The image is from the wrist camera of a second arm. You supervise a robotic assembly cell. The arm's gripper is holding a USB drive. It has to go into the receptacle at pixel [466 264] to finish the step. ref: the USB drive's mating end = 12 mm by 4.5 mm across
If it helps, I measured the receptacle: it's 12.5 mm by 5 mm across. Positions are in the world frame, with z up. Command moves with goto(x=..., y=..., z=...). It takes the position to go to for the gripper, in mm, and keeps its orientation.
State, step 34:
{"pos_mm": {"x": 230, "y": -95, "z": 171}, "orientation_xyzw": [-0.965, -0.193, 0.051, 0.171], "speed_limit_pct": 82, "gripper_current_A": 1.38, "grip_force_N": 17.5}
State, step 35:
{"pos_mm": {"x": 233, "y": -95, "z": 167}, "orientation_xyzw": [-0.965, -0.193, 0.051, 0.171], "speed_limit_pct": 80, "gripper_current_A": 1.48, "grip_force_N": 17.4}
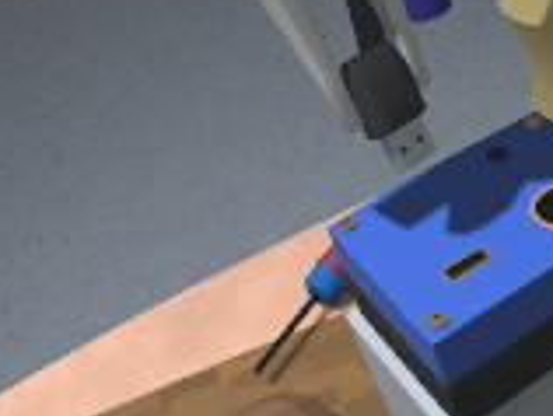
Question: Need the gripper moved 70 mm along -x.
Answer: goto(x=163, y=-95, z=167)
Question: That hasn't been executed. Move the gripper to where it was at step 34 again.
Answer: goto(x=230, y=-95, z=171)
